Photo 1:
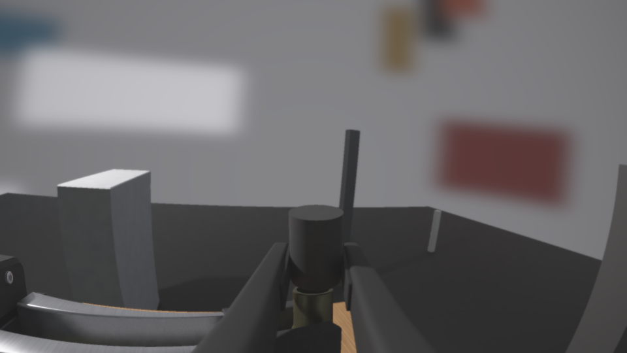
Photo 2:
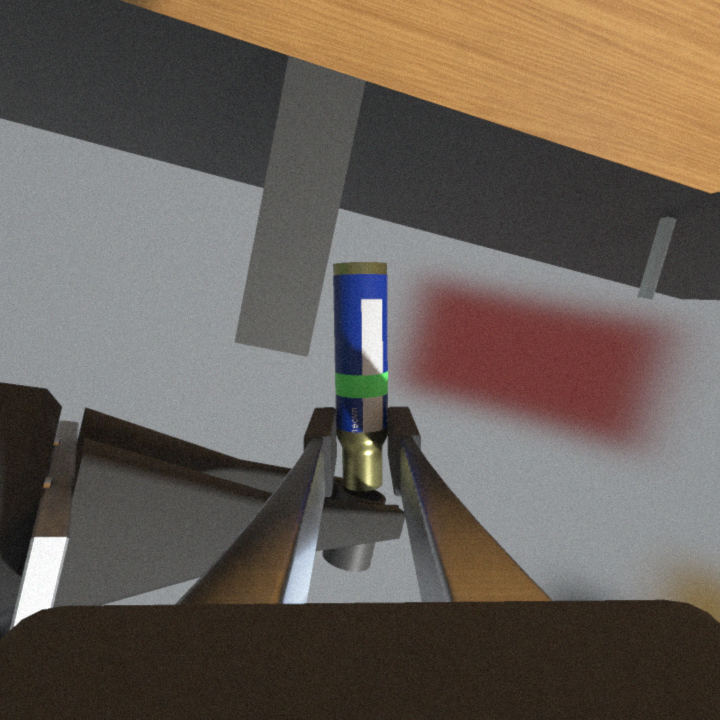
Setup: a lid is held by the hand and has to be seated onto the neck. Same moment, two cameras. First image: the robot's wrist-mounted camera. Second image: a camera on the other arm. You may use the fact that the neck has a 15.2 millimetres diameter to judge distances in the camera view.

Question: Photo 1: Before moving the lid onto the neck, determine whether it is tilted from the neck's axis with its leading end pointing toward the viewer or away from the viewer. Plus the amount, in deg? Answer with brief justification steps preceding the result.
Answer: If it were straight, the lid would be seen about 76° from end-on
It's seen about 60° from end-on
Its back end leans 76 - 60 = 16° toward the viewer, so its leading end points away from the viewer
So: 16° away
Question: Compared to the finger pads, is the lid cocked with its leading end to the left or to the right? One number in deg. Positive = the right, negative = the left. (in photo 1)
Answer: 0
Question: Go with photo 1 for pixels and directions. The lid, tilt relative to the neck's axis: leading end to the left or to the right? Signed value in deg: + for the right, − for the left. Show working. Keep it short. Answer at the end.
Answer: Leading end at (315, 278)
20 mm back along its center line: (316, 229)
If it were straight, that would be at (315, 226)
The difference has a component of 0.8 px to the right
At about 2.77 px/mm, that's 0.8 / 2.77 = 0.3 mm
Its back end leans asin(0.3 / 20) = 1° that way, so its leading end points to the left
So: -1
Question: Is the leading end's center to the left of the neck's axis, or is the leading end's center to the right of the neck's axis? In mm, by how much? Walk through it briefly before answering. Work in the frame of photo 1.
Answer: Leading end at (315, 278), neck at (312, 289)
Gap along the axis ≈ 4.1 mm
Pushed straight on, it lands at (315, 288)
Its miss has a component of 3.1 px to the right
Scale that way ≈ 2.65 px/mm
Offset = 3.1 / 2.65 = 1.2 mm
So: 1.2 mm right
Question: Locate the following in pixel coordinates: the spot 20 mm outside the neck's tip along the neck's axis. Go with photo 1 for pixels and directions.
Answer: (312, 237)
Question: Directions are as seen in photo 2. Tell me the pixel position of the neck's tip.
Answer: (362, 483)
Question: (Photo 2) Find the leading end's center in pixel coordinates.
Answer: (362, 492)
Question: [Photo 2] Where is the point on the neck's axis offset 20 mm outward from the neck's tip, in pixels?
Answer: (363, 532)
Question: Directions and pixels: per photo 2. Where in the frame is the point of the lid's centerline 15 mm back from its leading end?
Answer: (353, 530)
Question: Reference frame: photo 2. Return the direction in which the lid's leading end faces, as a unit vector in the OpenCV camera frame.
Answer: [0.24, -0.97, -0.01]
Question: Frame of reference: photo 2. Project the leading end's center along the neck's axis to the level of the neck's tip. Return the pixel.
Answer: (362, 482)
